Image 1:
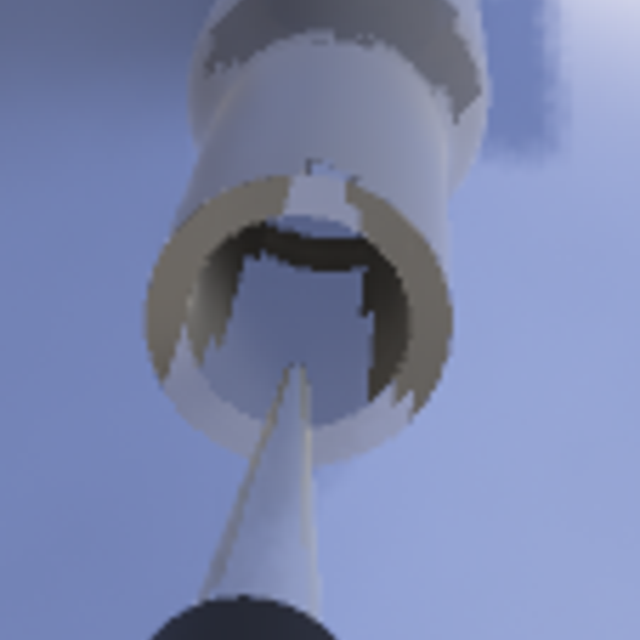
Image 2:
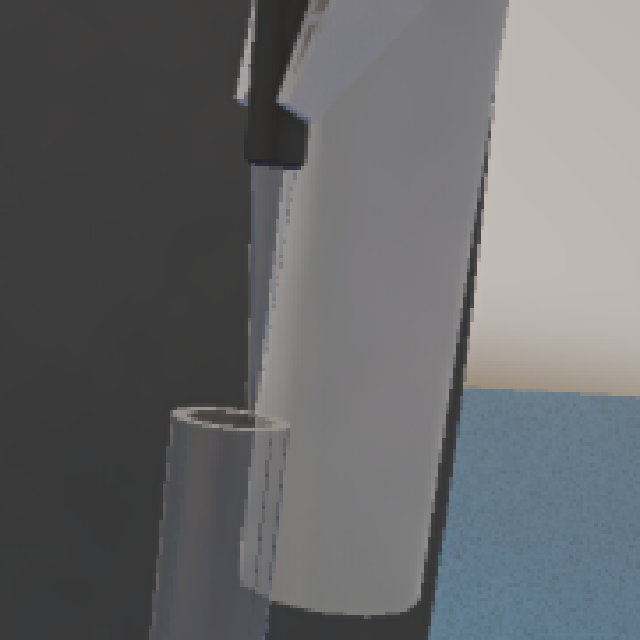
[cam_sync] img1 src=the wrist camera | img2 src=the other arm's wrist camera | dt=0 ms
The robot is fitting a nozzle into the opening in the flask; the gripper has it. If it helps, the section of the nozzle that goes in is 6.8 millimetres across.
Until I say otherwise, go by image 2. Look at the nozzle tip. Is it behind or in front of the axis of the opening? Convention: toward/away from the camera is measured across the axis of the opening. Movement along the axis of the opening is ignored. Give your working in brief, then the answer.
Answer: Image 2: leading end at [249, 418], opening at [230, 418]
Image 1: leading end at [295, 375], opening at [298, 323]
Let g be the gap along the axis, d the offset away from image 2's camera, and s the offset to the right in image 2
s ≈ 3.0 mm
In image 2 it looks 0.4 mm out along the axis: 0.98 g + 0.17 d = 0.4
In image 1 it looks 0.3 mm across the axis (right is positive): 0.94 d - 0.34 s = 0.3
Solving: g = 0.2 mm, d = 1.4 mm
Answer: Behind
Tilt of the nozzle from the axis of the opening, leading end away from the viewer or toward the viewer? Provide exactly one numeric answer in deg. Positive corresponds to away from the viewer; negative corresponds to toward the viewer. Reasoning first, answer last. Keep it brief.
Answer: If it were straight, the nozzle would be seen about 80° from end-on
It's seen about 80° from end-on
Its tail end leans 80 - 80 = 0°
Answer: 0
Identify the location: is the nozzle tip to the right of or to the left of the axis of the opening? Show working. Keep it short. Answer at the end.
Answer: Leading end at [249, 418], opening at [230, 418]
Gap along the axis ≈ 0.2 mm
Pushed straight in, it lands at [249, 419]
Its miss has a component of 19.0 px to the right
Scale that way ≈ 6.44 px/mm
Offset = 19.0 / 6.44 = 3.0 mm
Answer: Right
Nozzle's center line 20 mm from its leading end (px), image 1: [274, 509]
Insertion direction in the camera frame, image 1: [-0.02, -0.24, 0.97]
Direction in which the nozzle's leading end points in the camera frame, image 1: [-0.03, -0.25, 0.97]
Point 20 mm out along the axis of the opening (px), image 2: [242, 291]
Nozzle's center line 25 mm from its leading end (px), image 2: [265, 259]
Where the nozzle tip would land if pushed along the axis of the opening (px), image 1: [295, 374]
